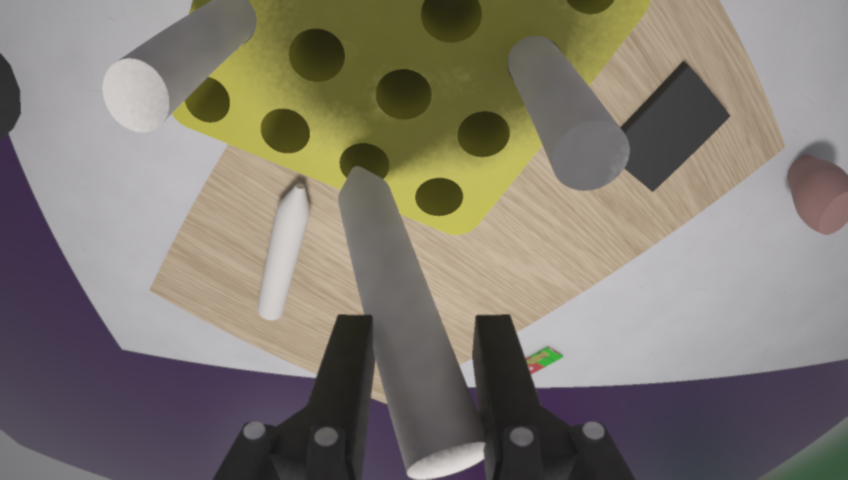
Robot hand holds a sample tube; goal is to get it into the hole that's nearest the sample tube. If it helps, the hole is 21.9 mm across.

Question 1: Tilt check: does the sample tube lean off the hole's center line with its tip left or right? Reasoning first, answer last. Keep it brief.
Tip at (357, 171)
50 mm back along its center line: (381, 251)
If it were straight, that would be at (340, 254)
The difference has a component of 39.9 px right
At about 2.97 px/mm, that's 39.9 / 2.97 = 13.4 mm
Its tail end leans asin(13.4 / 50) = 16° that way, so its tip points left
Final answer: Left
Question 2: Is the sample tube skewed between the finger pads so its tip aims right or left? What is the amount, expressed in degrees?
Left, 16 degrees
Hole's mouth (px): (364, 164)
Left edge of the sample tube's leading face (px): (350, 171)
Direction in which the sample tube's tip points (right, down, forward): [-0.28, -0.65, 0.71]
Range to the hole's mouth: 19.3 cm
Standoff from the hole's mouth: 5.1 mm
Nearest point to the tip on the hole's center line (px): (363, 171)
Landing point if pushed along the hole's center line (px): (358, 165)
